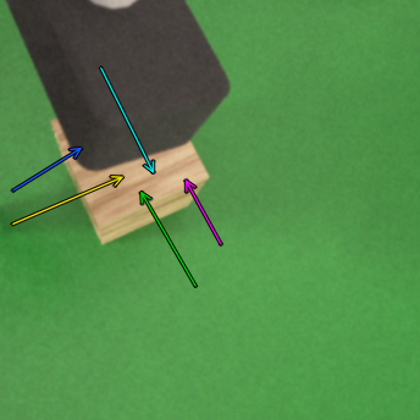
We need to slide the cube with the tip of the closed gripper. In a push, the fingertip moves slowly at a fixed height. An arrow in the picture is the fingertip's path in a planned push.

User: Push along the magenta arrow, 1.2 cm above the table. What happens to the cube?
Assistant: It slides, and turns counterclockwise by about 25° (seen from above).
